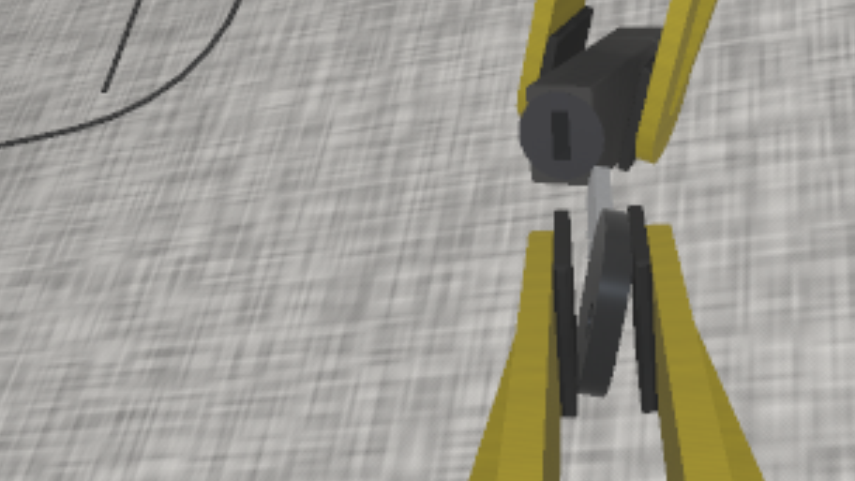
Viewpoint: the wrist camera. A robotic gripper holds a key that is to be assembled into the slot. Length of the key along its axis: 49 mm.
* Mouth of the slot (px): (560, 135)
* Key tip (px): (596, 182)
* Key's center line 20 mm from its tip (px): (599, 235)
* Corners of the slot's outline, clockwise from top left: (550, 110), (568, 110), (571, 160), (553, 159)
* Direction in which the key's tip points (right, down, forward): [-0.04, -0.19, 0.98]

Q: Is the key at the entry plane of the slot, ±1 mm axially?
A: Yes
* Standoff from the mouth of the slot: 0.6 mm
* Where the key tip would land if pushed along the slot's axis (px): (598, 181)

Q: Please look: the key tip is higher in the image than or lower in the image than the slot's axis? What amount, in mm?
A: Lower, 6.1 mm

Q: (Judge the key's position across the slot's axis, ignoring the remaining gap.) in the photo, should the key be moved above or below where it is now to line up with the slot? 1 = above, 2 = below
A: 1

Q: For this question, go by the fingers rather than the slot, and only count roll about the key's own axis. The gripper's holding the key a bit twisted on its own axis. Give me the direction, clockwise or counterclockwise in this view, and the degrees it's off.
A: Clockwise, 14°

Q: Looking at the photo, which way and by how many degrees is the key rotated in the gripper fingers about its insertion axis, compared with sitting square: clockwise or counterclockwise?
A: clockwise, 14°

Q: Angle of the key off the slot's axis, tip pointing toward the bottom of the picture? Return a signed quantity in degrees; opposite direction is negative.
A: 0

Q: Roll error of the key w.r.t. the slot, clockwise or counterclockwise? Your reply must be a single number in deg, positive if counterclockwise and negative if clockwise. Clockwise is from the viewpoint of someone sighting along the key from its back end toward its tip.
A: -14

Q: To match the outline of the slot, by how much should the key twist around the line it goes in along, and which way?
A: Anticlockwise, 14°.

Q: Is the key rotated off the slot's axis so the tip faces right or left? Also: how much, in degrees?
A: Left, 20 deg

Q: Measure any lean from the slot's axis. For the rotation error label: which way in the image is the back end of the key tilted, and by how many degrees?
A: Right, 20°
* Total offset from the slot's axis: 8.1 mm
